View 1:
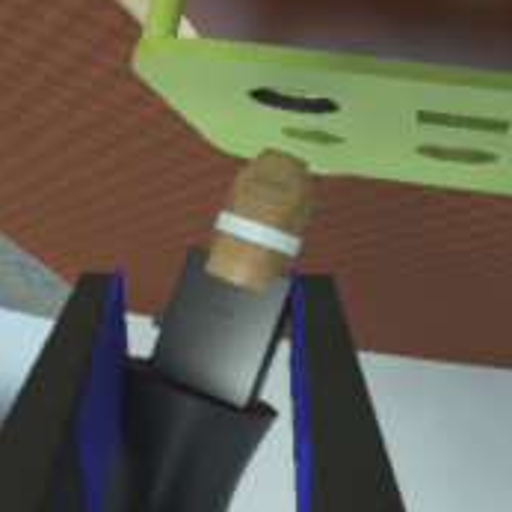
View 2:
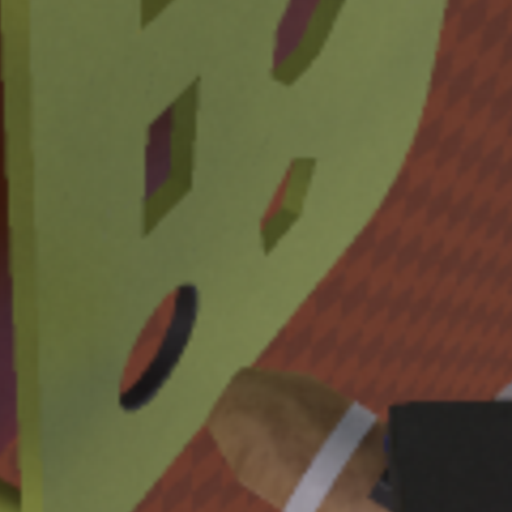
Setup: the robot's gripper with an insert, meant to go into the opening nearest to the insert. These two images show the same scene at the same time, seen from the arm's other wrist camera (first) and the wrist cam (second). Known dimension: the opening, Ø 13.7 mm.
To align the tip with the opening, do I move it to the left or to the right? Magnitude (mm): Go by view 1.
0.3 mm left
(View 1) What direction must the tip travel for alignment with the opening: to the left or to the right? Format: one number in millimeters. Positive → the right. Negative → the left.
-0.3
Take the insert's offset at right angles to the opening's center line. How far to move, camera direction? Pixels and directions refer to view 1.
1.8 mm away from the camera.
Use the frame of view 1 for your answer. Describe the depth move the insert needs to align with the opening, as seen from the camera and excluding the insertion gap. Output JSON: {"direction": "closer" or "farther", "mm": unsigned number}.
{"direction": "farther", "mm": 1.8}
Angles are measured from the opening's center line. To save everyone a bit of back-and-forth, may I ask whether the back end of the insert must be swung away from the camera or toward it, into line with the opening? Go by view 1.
Toward
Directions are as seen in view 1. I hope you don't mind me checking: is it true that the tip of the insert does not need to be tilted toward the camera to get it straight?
Yes
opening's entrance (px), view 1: (293, 101)
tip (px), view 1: (286, 155)
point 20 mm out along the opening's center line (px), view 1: (272, 231)
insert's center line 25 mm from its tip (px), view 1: (228, 314)
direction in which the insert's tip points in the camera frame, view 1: [0.34, -0.92, 0.17]
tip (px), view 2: (225, 395)
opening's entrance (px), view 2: (159, 348)
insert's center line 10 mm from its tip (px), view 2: (310, 451)
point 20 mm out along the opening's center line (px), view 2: (333, 439)
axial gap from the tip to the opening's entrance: 8.7 mm
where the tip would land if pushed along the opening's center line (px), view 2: (150, 355)
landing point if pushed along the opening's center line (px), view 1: (295, 99)
